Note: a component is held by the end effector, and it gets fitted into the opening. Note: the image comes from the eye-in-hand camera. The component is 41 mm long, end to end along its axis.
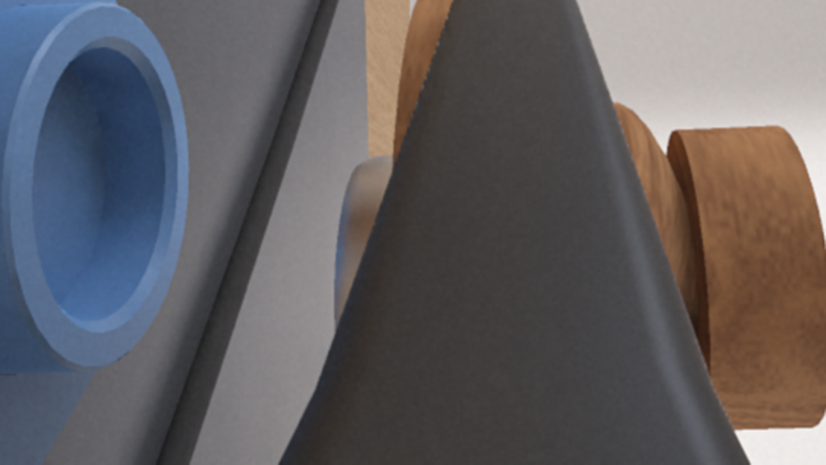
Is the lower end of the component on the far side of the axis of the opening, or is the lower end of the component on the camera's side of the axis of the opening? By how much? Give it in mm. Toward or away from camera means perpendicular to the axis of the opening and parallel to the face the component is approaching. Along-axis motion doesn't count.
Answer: 3 mm to the far side
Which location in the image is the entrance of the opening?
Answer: x=116, y=180
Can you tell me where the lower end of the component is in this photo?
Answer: x=364, y=285
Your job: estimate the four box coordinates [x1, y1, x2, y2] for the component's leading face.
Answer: [334, 163, 387, 416]
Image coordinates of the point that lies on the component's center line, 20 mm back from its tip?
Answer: x=568, y=277
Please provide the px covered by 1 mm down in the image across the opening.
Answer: 10.4
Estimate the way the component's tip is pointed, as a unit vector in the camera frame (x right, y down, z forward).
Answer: [-1.00, 0.05, 0.04]
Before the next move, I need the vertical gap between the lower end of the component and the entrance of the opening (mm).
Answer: 24
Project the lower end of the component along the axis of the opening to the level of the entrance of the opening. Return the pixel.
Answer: x=127, y=293
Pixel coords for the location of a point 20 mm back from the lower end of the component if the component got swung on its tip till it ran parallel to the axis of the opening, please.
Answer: x=568, y=277
